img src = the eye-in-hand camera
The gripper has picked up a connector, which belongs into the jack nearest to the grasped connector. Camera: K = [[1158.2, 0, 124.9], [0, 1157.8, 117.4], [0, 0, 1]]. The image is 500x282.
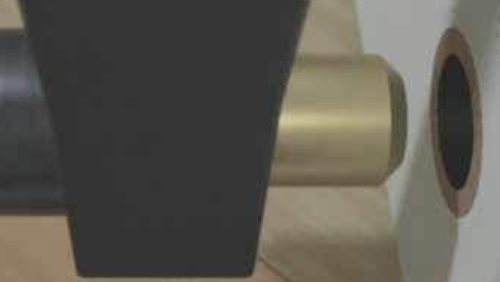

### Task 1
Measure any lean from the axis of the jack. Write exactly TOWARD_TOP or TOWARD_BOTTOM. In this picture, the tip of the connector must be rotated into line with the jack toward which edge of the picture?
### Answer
TOWARD_TOP

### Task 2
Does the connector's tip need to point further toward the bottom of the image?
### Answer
No
